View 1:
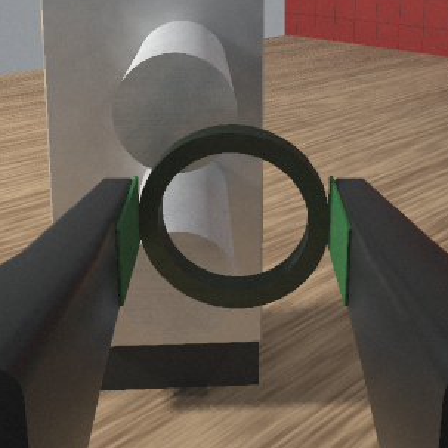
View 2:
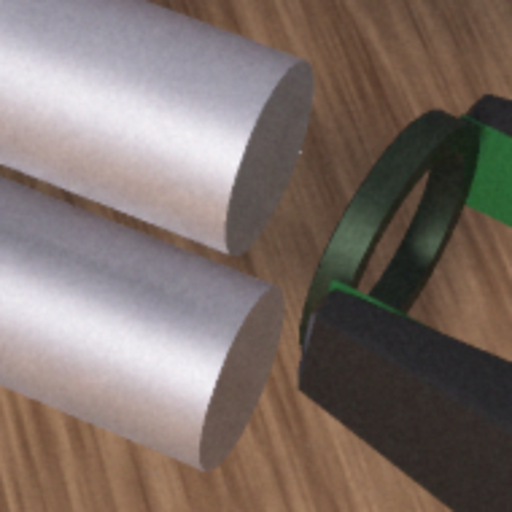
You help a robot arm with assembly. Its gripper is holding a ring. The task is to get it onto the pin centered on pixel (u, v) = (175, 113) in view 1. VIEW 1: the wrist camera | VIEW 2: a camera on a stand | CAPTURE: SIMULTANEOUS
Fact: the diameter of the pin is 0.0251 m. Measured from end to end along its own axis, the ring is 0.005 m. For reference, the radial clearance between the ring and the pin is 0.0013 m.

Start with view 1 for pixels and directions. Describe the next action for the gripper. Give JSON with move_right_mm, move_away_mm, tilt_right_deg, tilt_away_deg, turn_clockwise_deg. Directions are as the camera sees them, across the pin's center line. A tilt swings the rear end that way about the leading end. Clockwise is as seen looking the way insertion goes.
{"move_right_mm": -11.2, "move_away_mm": -16.6, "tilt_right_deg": 7, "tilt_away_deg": -4, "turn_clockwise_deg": 0}
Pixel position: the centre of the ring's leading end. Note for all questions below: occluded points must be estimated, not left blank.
(234, 211)
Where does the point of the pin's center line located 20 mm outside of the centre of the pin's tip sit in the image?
(170, 143)
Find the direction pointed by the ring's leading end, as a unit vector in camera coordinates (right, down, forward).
[0.07, -0.23, 0.97]
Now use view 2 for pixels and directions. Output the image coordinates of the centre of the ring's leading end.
(374, 233)
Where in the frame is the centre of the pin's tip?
(270, 158)
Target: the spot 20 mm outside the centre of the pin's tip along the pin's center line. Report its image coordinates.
(423, 217)
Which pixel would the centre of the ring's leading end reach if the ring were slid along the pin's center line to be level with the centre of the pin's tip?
(295, 203)
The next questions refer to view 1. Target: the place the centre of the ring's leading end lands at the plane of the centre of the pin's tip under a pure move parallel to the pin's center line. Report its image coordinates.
(231, 190)
